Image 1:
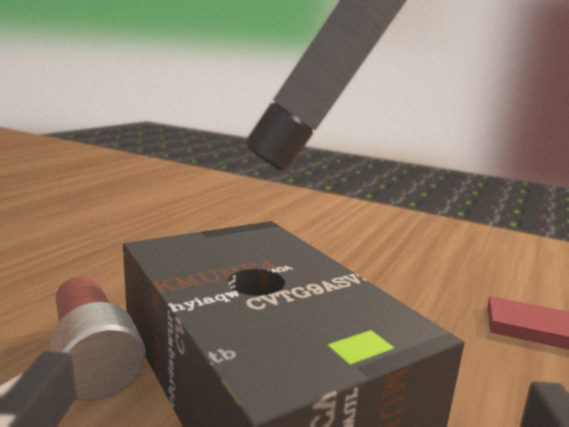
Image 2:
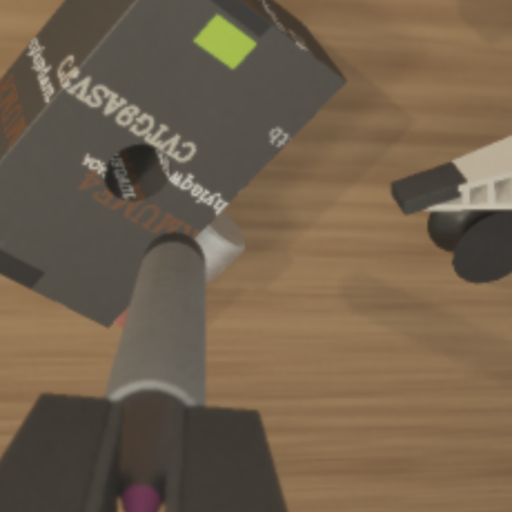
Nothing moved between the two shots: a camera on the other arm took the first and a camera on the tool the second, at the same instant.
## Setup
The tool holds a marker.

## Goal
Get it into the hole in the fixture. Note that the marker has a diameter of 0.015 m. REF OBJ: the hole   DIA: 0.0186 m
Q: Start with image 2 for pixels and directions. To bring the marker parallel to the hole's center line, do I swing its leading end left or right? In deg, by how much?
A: Left, 6 deg
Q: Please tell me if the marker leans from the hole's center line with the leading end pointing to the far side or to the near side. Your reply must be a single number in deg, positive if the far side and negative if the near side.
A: 32
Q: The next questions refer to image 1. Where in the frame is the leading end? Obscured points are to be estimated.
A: (264, 158)
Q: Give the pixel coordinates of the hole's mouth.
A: (256, 281)
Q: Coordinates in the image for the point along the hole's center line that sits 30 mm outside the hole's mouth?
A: (260, 190)
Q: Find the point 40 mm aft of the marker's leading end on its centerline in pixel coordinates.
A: (346, 38)
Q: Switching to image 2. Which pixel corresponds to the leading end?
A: (174, 261)
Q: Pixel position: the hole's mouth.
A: (137, 173)
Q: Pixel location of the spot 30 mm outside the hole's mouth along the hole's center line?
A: (164, 240)
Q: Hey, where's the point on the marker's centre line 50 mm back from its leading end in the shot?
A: (167, 312)
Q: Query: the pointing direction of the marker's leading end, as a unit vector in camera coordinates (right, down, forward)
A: [0.08, -0.16, 0.98]
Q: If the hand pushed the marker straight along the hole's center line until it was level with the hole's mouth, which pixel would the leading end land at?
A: (138, 170)
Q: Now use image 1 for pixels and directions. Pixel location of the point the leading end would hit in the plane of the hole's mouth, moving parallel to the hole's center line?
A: (258, 282)
